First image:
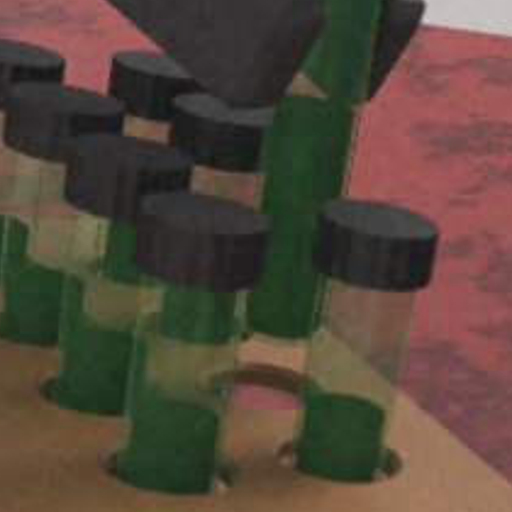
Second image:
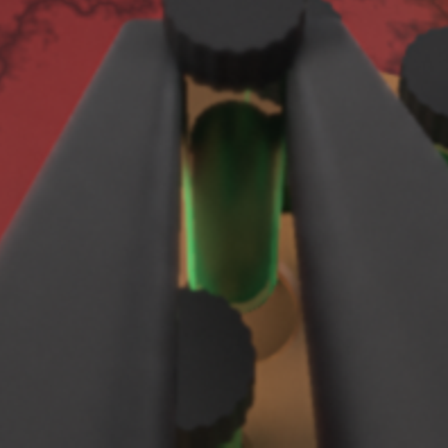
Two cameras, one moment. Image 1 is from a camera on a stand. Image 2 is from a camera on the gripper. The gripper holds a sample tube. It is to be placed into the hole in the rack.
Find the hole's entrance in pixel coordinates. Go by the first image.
(262, 385)
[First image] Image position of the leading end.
(279, 332)
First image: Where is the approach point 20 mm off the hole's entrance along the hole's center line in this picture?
(286, 237)
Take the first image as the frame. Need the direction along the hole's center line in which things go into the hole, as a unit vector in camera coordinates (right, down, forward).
[-0.23, 0.91, 0.35]
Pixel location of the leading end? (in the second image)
(232, 274)
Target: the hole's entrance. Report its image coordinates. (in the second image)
(242, 304)
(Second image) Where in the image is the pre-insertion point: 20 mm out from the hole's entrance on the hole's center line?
(243, 220)
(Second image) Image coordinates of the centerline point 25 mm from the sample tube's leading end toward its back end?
(233, 161)
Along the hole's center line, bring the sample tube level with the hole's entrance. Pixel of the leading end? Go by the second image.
(232, 302)
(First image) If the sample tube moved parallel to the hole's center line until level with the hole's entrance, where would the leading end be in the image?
(271, 384)
